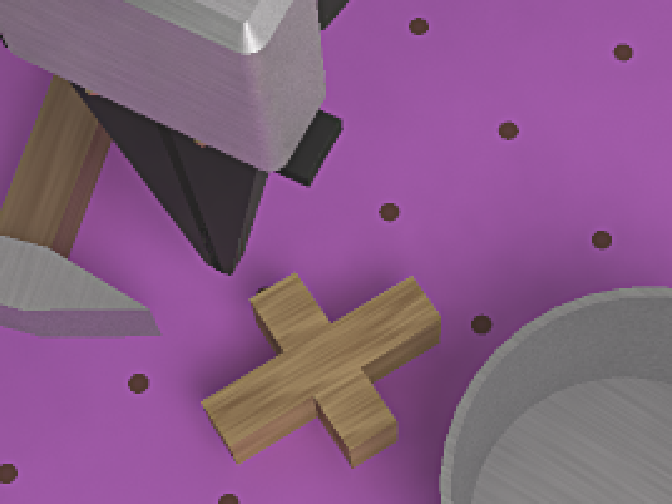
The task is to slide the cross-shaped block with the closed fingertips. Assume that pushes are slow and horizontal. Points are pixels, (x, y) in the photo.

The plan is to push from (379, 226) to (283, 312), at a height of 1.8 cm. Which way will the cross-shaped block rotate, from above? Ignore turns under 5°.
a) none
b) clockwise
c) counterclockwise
c
